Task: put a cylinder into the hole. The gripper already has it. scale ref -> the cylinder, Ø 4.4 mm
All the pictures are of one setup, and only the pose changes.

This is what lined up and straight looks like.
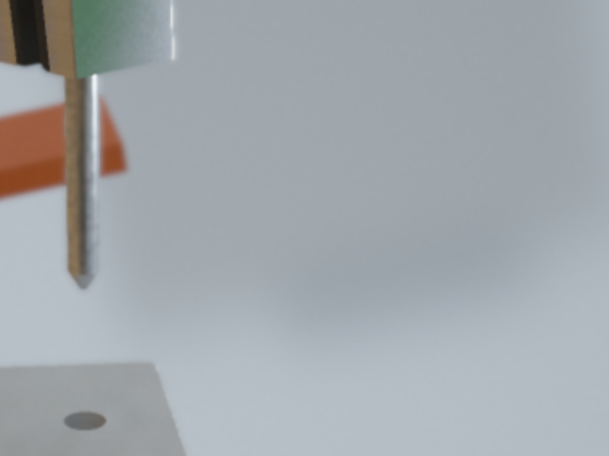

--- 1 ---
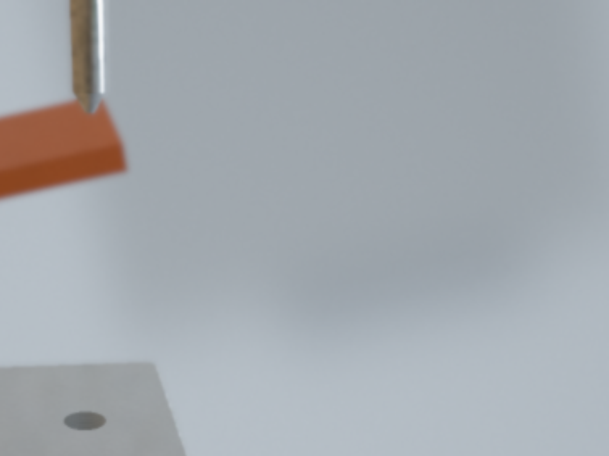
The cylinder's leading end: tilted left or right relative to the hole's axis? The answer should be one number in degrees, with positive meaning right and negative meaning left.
1
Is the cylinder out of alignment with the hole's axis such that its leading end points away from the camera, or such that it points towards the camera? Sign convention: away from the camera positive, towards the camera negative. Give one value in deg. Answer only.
-2
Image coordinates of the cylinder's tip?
(90, 113)
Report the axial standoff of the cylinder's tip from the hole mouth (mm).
43.1 mm
